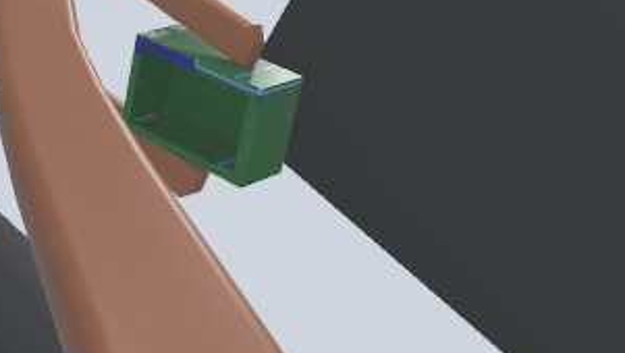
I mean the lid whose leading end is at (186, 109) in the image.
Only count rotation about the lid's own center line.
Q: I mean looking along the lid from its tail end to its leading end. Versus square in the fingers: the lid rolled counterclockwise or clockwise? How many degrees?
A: clockwise, 10°
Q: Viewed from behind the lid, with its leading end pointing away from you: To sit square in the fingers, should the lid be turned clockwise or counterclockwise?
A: counterclockwise
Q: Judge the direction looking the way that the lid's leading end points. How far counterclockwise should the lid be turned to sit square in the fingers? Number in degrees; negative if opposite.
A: 10
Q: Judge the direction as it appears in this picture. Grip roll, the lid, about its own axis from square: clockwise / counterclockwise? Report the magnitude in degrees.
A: counterclockwise, 10°
